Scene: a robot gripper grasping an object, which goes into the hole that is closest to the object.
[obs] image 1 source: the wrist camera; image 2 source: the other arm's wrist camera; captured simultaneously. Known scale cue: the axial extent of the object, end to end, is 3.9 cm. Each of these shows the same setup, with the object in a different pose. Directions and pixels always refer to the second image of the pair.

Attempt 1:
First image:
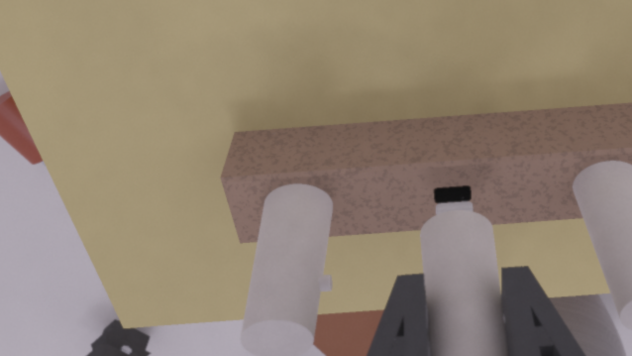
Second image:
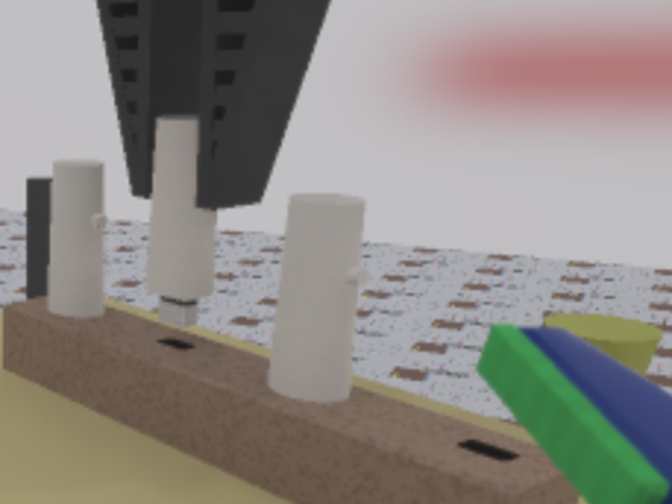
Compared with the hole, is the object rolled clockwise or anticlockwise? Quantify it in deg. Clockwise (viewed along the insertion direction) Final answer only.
0 degrees

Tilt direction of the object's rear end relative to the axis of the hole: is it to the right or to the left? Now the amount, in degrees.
0 degrees

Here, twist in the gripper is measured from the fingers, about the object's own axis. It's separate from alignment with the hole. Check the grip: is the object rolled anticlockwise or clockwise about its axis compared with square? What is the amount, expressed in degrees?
0 degrees

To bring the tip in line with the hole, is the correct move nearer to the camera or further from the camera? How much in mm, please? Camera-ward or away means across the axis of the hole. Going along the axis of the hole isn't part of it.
0.0 mm

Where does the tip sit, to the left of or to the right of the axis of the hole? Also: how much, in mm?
0.0 mm
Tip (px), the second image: (177, 322)

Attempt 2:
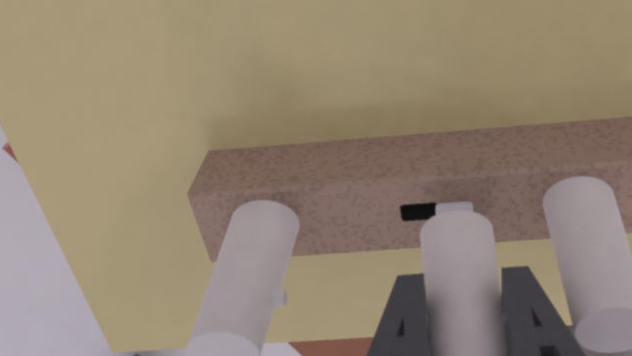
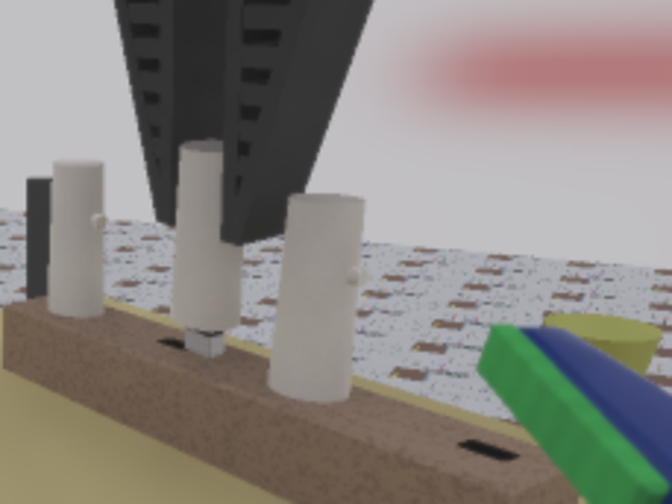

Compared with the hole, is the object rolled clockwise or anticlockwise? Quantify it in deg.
2 degrees clockwise

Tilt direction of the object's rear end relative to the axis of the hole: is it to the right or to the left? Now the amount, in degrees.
1 degree left

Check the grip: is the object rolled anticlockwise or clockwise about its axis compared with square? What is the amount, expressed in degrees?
0 degrees

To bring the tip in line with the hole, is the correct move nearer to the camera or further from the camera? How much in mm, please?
4.7 mm further

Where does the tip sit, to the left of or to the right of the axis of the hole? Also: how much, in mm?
5.2 mm right
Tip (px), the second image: (203, 350)

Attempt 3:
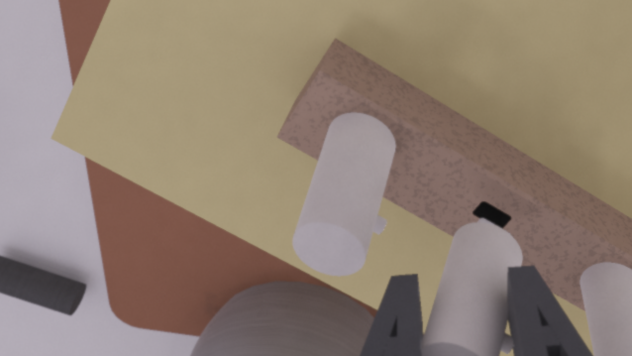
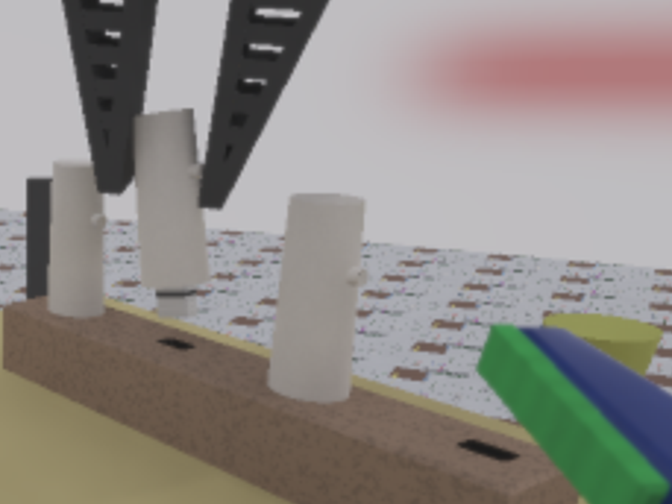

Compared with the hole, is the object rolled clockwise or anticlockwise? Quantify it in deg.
8 degrees anticlockwise

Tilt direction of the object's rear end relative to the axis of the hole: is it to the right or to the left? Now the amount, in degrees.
7 degrees left

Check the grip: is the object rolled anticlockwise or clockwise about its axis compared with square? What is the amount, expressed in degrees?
30 degrees clockwise

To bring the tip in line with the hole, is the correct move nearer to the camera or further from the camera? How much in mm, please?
0.1 mm nearer

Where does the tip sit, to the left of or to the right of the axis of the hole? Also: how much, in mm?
0.0 mm
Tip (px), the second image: (177, 316)
